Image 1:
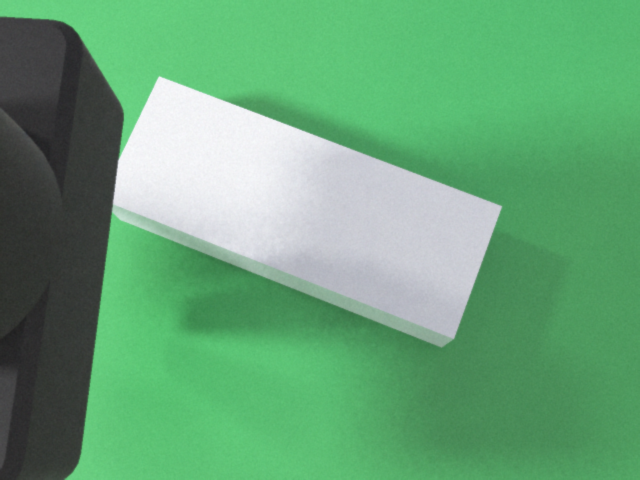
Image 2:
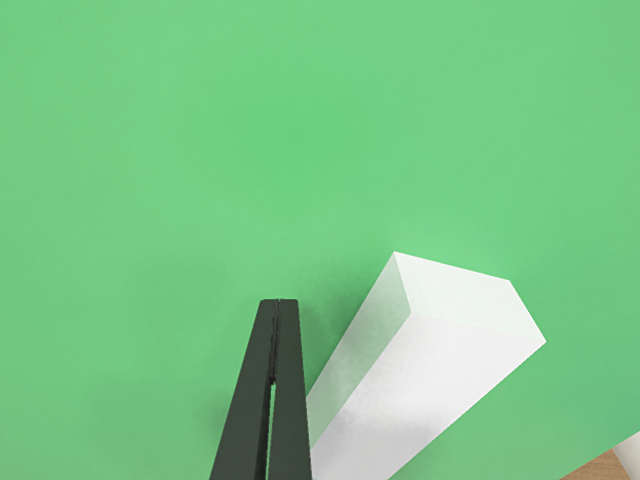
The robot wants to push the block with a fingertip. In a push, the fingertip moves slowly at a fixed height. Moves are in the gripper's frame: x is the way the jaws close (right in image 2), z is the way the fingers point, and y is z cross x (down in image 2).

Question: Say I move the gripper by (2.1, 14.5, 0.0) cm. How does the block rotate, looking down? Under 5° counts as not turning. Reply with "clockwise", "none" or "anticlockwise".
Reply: anticlockwise

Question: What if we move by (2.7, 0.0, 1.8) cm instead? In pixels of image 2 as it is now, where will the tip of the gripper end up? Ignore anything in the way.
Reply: (354, 266)

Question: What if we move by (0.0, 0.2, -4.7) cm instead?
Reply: (269, 456)
